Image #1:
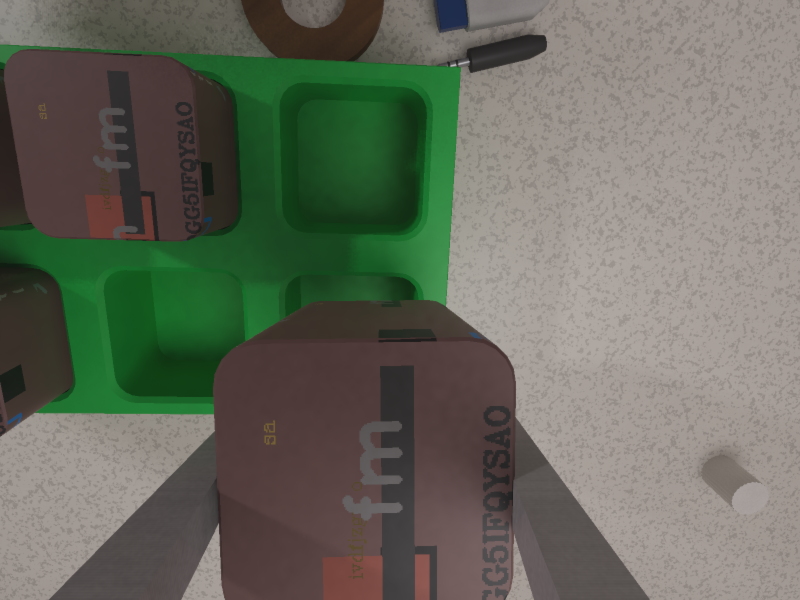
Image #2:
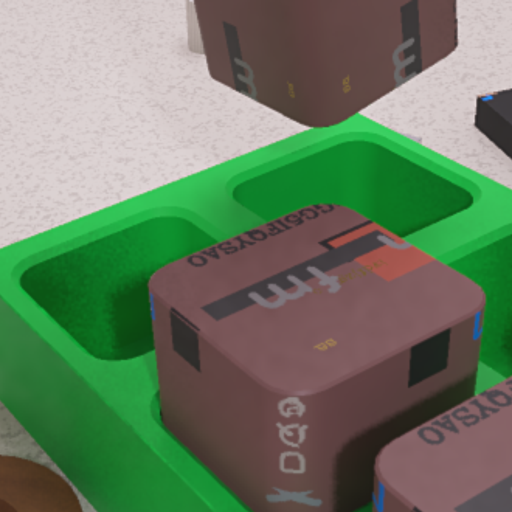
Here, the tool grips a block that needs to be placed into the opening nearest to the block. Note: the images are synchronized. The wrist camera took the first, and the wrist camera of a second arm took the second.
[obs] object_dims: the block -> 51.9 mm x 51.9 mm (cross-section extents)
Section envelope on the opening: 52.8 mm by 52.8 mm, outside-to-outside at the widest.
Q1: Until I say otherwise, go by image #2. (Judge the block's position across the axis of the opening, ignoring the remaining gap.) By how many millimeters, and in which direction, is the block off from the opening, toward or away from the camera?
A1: 7 mm away from the camera

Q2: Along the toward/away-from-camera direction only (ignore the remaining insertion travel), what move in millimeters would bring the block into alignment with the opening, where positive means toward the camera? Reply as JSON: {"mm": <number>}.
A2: {"mm": 7}

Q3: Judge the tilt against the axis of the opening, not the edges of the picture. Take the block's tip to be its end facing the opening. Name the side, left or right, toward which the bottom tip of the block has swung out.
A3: right

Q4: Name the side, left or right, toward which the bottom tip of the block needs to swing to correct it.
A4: left

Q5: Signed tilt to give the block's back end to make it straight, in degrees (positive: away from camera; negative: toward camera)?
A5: +7°

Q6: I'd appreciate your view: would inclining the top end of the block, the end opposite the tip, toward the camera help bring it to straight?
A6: No

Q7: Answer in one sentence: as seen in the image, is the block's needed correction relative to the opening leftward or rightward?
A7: Its needed correction is rightward.

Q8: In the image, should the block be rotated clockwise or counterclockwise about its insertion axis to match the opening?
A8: clockwise

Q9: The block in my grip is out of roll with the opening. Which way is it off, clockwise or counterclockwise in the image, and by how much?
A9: Counterclockwise, by 2°.
